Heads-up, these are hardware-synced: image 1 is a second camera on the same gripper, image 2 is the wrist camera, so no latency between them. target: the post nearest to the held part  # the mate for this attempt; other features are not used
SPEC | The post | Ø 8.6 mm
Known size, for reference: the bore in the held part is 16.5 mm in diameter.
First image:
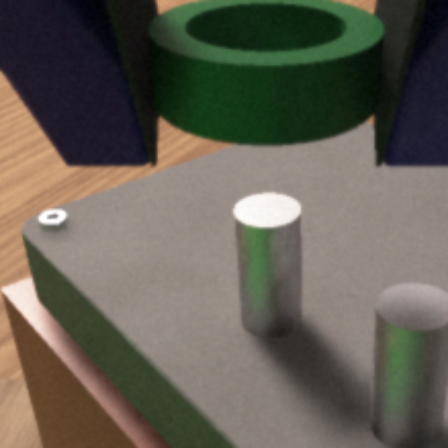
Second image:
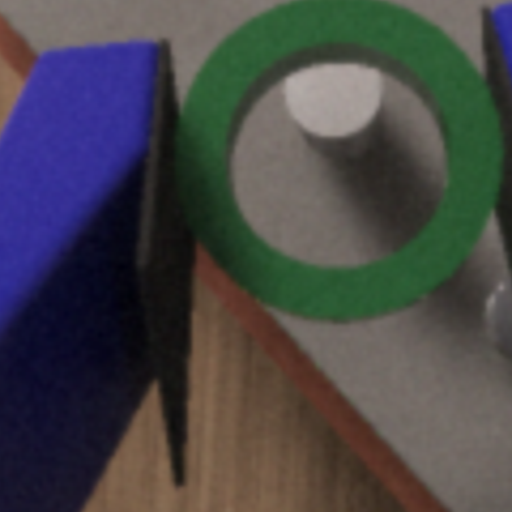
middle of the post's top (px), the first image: [267, 209]
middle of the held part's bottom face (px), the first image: [266, 100]
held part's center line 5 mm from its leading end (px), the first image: [266, 54]
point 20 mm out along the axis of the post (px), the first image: [262, 58]
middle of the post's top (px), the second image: [333, 89]
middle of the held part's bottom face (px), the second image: [339, 168]
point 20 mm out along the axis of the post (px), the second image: [321, 49]
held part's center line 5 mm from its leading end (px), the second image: [338, 159]
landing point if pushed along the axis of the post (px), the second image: [348, 191]
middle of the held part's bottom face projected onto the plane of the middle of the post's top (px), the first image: [271, 247]
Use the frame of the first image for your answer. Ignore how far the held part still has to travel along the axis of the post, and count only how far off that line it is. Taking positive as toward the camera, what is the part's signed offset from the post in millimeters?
+9.1 mm
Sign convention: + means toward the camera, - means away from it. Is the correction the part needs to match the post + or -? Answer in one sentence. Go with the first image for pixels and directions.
The correction is -.
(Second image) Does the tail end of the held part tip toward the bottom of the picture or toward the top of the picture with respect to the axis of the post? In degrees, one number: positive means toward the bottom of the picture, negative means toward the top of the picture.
-2
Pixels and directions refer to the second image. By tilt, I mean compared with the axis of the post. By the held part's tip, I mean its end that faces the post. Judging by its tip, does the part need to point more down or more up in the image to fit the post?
up
